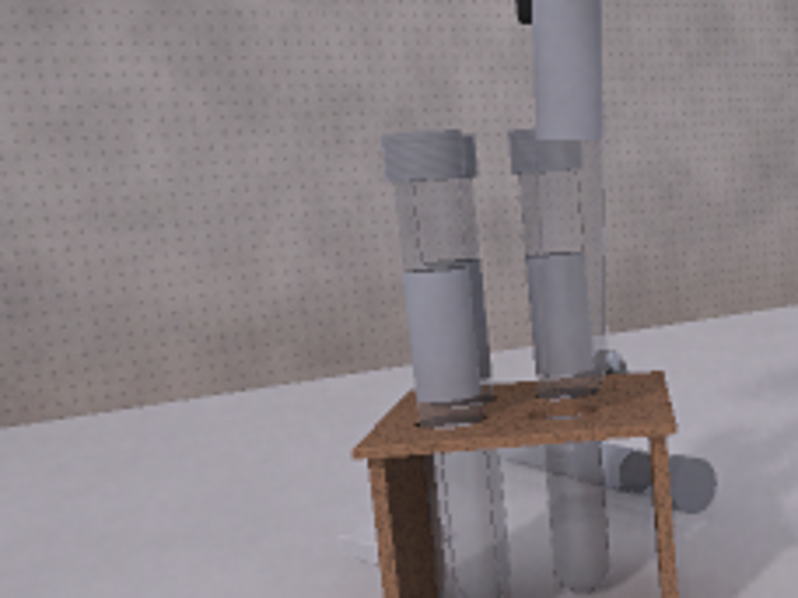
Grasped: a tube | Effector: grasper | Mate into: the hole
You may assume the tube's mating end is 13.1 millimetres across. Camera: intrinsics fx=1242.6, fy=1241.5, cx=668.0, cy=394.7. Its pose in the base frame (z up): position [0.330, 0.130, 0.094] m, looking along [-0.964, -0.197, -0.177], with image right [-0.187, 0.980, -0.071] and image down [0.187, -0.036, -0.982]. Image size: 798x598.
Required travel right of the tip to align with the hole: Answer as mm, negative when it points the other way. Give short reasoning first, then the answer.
Tip at [575, 395], hole at [562, 412]
Gap along the axis ≈ 3.3 mm
Pushed straight in, it lands at [577, 411]
Its miss has a component of 14.2 px right
Scale that way ≈ 4.86 px/mm
Offset = 14.2 / 4.86 = 2.9 mm
=> -2.9
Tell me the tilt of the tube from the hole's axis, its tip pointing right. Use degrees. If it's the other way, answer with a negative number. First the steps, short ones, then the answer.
Tip at [575, 395]
50 mm back along its center line: [569, 148]
If it were straight, that would be at [554, 149]
The difference has a component of 15.2 px right
At about 5.08 px/mm, that's 15.2 / 5.08 = 3.0 mm
Its back end leans asin(3.0 / 50) = 3° that way, so its tip points left
=> -3
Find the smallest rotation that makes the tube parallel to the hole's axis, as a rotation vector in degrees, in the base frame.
[5, -3, 0]
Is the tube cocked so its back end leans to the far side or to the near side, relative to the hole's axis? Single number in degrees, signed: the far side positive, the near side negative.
-5
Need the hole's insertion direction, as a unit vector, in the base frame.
[0.00, 0.00, -1.00]
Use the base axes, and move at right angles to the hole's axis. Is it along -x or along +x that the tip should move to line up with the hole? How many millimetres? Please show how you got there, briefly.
Move right ≈ -2.9 mm, along [-0.28, 0.96, 0.00]
Move to the far side ≈ 0.2 mm, along [-0.96, -0.28, 0.00]
x: -2.9 × -0.28 + 0.2 × -0.96 = 0.6 mm
=> +x, 0.6 mm
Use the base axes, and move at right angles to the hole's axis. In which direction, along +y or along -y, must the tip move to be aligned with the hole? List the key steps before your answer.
Move right ≈ -2.9 mm, along [-0.28, 0.96, 0.00]
Move to the far side ≈ 0.2 mm, along [-0.96, -0.28, 0.00]
y: -2.9 × 0.96 + 0.2 × -0.28 = -2.8 mm
=> -y
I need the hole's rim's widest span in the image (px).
72 px
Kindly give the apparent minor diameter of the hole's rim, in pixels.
13 px
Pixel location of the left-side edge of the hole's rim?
[526, 415]
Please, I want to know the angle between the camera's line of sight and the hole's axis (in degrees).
79°
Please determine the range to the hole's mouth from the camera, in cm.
25.7 cm
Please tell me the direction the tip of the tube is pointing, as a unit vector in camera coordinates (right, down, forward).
[0.00, 0.97, 0.25]
